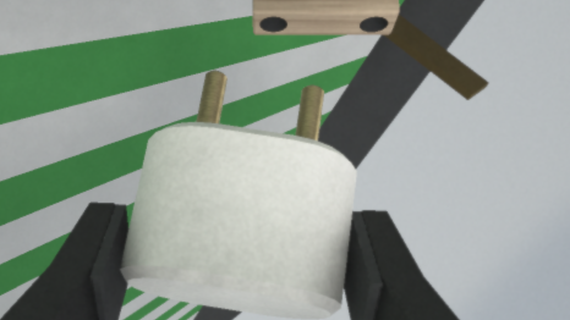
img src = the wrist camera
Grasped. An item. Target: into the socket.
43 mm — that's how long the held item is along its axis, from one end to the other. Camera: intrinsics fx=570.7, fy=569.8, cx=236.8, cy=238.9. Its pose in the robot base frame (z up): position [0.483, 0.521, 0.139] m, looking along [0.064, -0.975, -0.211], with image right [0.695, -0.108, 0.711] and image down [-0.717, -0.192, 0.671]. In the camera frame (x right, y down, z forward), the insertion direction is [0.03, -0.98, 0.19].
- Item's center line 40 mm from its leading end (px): (231, 282)
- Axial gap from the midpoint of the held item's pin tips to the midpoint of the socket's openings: 10.1 mm

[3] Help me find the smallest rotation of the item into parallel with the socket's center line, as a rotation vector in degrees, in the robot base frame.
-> [3, 7, 4]

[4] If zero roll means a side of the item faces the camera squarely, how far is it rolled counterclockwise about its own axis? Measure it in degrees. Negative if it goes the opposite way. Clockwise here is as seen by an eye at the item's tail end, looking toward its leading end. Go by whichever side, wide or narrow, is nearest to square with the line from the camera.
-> 2

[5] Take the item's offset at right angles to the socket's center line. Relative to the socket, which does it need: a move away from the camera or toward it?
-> toward

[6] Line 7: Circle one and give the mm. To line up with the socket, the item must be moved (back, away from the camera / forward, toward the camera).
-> Forward, toward the camera, 3.1 mm

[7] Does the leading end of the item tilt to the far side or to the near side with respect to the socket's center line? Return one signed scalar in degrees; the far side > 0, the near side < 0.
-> 5
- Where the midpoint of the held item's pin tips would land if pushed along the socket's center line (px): (265, 34)
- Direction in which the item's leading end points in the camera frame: [0.16, -0.95, 0.26]

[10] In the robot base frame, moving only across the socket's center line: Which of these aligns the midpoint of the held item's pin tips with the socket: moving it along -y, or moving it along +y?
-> +y

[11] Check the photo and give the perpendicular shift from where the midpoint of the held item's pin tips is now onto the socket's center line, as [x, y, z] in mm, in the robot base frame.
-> [7.6, 2.9, 8.2]

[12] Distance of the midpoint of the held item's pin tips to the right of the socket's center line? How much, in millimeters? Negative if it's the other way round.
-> -11.1

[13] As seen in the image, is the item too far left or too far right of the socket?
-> Too far left
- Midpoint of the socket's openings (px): (323, 24)
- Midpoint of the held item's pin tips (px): (264, 82)
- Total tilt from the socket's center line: 9°
